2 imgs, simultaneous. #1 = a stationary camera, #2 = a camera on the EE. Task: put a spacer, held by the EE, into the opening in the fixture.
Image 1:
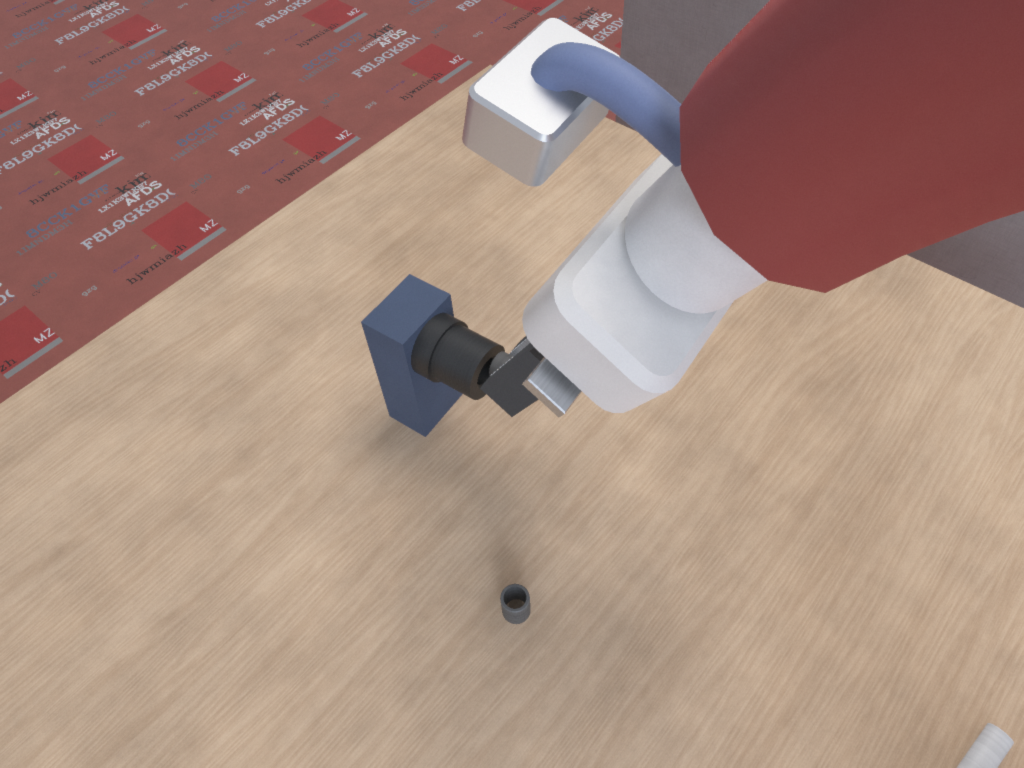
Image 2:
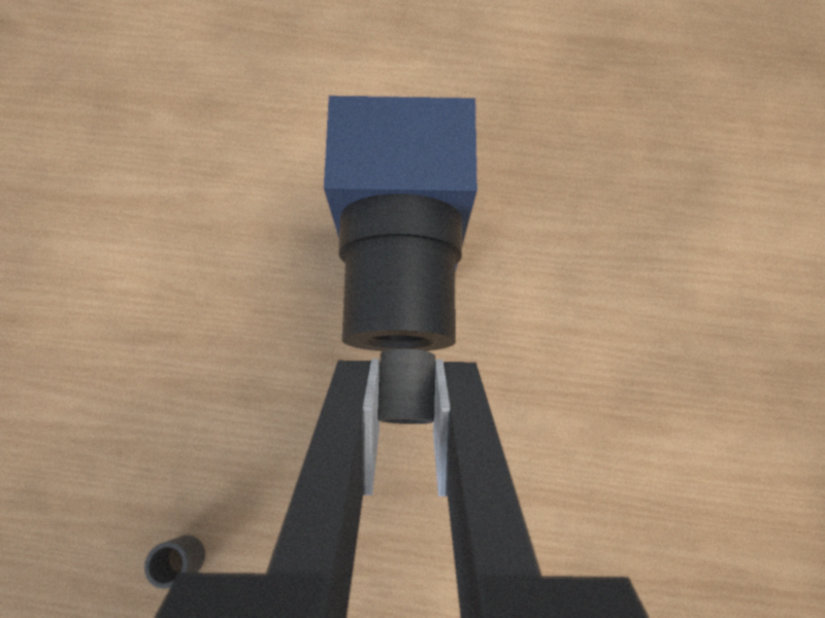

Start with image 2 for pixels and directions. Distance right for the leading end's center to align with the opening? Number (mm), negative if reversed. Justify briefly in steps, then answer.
Leading end at [407, 355], opening at [398, 342]
Gap along the axis ≈ 5.0 mm
Pushed straight in, it lands at [408, 336]
Its miss has a component of 9.1 px right
Scale that way ≈ 3.67 px/mm
Offset = 9.1 / 3.67 = 2.5 mm
=> -2.5
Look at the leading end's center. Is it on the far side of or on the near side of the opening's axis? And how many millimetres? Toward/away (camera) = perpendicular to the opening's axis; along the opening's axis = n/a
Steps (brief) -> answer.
Image 2: leading end at [407, 355], opening at [398, 342]
Image 1: leading end at [497, 364], opening at [487, 372]
Let g be the gap along the axis, d the offset away from image 2's camera, and s the offset to the right in image 2
s ≈ 2.5 mm
In image 2 it looks 3.4 mm out along the axis: 0.98 g + 0.19 d = 3.4
In image 1 it looks -6.1 mm across the axis (down is positive): 0.5 d - 0.86 s = -6.1
Solving: g = 5.0 mm, d = -7.9 mm
=> Near side, 7.9 mm
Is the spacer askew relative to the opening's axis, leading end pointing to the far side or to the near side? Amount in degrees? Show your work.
If it were straight, the spacer would be seen about 80° from end-on
It's seen about 78° from end-on
Its back end leans 80 - 78 = 2° to the near side, so its leading end points to the far side
=> Far side, 2°
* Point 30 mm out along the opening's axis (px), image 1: [536, 398]
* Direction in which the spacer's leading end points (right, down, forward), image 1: [-0.81, -0.42, 0.41]
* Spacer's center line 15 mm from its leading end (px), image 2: [405, 412]
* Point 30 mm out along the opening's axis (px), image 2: [397, 453]
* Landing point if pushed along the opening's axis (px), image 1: [489, 360]
